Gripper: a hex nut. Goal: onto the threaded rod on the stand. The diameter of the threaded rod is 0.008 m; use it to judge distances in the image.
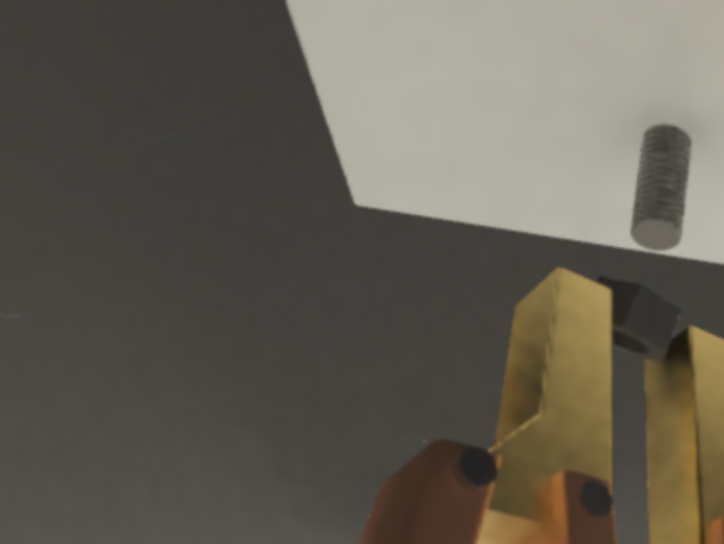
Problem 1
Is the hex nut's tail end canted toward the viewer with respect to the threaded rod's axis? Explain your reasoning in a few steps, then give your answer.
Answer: If it were straight, the hex nut would be seen about 60° from end-on
It's seen about 73° from end-on
Its tail end leans 73 - 60 = 13° away from the viewer, so its leading end points toward the viewer
Answer: No
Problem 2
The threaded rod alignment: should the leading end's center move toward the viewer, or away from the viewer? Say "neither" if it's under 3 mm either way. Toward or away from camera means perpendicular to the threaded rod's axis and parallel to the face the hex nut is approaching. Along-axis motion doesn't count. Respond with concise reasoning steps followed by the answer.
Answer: Leading end at (639, 299), threaded rod at (655, 237)
Gap along the axis ≈ 10.0 mm
Pushed straight on, it lands at (647, 242)
Its miss has a component of 6.7 px away from the viewer
Scale that way ≈ 3.8 px/mm
Offset = 6.7 / 3.8 = 1.8 mm
Answer: neither
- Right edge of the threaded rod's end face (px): (680, 240)
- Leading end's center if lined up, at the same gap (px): (648, 294)
